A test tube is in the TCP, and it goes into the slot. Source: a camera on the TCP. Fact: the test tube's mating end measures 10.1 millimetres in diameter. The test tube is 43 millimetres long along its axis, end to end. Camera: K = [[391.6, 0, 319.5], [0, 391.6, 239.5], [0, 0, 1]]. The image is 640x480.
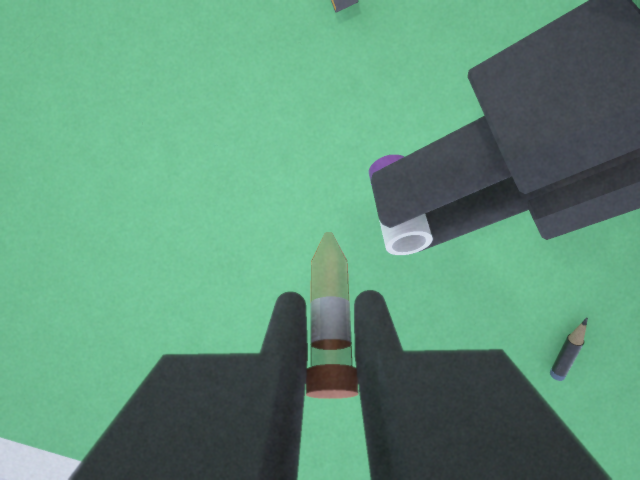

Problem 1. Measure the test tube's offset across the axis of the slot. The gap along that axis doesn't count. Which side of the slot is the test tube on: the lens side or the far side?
the lens side
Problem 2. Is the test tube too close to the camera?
Yes.
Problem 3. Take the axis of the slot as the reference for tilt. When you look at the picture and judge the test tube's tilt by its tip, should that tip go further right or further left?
The tip should go further left.
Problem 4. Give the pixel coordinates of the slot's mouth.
(409, 243)
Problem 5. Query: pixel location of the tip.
(328, 234)
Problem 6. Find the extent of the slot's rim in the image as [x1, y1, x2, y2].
[392, 234, 426, 252]
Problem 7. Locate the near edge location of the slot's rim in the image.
(408, 235)
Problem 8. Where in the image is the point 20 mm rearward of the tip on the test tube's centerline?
(330, 300)
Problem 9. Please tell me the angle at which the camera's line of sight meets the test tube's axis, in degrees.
59°
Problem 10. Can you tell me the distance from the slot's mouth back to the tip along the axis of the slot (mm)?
3.0 mm
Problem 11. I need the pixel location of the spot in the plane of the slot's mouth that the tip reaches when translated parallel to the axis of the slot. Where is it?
(327, 225)
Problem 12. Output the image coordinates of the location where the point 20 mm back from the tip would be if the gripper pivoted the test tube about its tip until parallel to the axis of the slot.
(338, 299)
